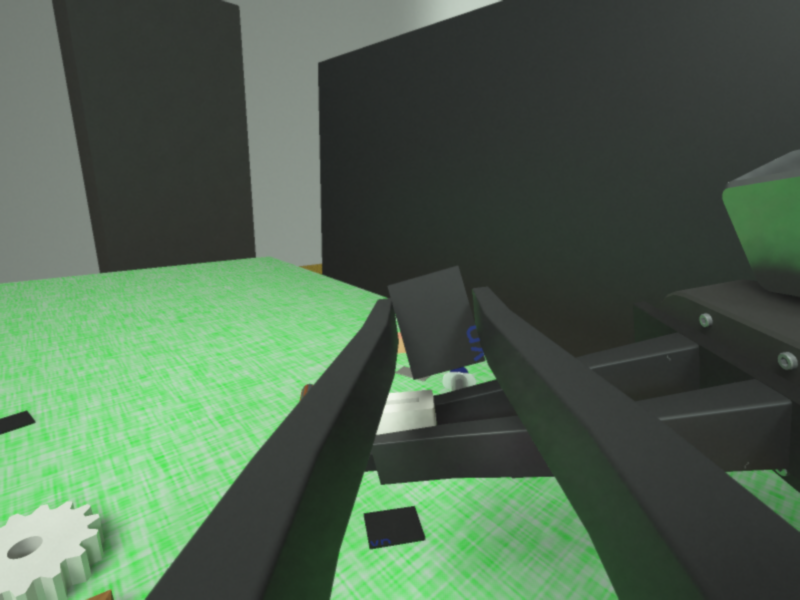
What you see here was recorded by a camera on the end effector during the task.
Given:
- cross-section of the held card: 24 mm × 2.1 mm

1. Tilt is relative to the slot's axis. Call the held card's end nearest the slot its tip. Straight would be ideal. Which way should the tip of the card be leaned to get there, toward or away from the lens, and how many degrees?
Away from the lens, 20°
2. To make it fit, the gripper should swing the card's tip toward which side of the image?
Left
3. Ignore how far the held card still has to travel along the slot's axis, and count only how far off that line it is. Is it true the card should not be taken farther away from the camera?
No
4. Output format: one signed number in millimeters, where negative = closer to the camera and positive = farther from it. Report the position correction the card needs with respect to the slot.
6.3
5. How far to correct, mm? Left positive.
23.4 mm
